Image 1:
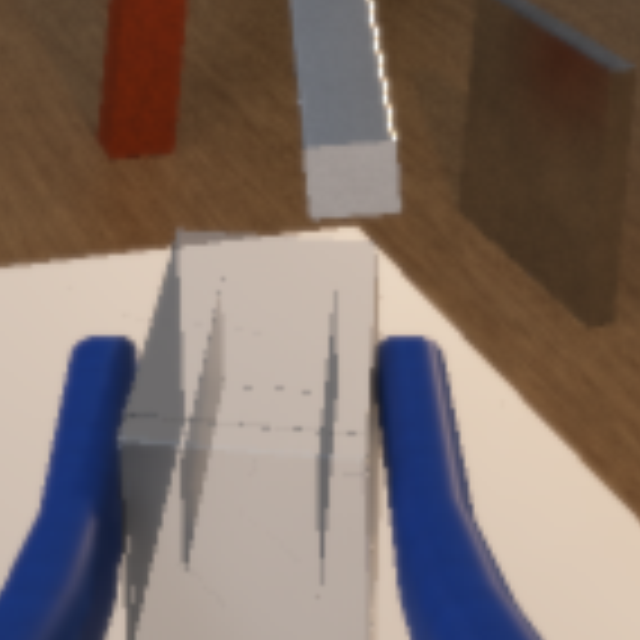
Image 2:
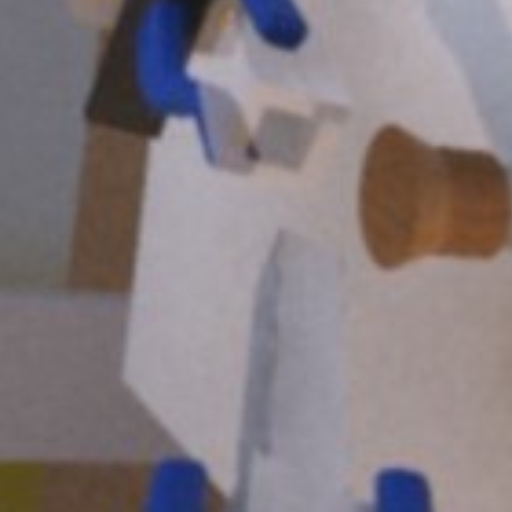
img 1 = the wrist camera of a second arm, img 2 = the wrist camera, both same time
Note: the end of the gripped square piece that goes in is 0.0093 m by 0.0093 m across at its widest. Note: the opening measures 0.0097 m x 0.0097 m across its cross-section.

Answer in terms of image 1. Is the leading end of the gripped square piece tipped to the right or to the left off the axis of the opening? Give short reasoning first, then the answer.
Leading end at (352, 180)
20 mm back along its center line: (334, 41)
If it were straight, that would be at (360, 85)
The difference has a component of 31.7 px to the left
At about 8.9 px/mm, that's 31.7 / 8.9 = 3.6 mm
Its rear end leans asin(3.6 / 20) = 10° that way, so its leading end points to the right
Final answer: right
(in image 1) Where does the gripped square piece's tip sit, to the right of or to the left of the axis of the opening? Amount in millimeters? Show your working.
Leading end at (352, 180), opening at (279, 332)
Gap along the axis ≈ 23.8 mm
Pushed straight in, it lands at (339, 333)
Its miss has a component of 59.9 px to the right
Scale that way ≈ 12.0 px/mm
Offset = 59.9 / 12.0 = 5.0 mm
Final answer: 5.0 mm right
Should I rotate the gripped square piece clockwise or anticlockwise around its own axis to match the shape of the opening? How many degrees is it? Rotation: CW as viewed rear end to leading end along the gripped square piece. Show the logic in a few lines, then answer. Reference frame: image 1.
Across its leading end, its midline runs from (306, 184) to (398, 177)
Matched to the opening, that would run from (306, 182) to (398, 178)
So it's rolled about 2° clockwise
Final answer: 2° anticlockwise
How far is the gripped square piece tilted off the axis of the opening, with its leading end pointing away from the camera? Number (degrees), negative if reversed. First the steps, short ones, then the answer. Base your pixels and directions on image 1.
Leading end at (352, 180)
20 mm back along its center line: (334, 41)
If it were straight, that would be at (360, 85)
The difference has a component of 42.5 px nearer to the camera
At about 8.5 px/mm, that's 42.5 / 8.5 = 5.0 mm
Its rear end leans asin(5.0 / 20) = 14° that way, so its leading end points further from the camera
Final answer: 14
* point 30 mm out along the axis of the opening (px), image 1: (306, 148)
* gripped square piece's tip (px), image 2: (298, 269)
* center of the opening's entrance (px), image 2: (283, 140)
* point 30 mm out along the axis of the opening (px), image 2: (322, 270)
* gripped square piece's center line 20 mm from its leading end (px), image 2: (295, 347)
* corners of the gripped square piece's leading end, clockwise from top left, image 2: (281, 226), (342, 254), (315, 312), (254, 284)
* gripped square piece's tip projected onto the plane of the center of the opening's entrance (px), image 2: (270, 166)
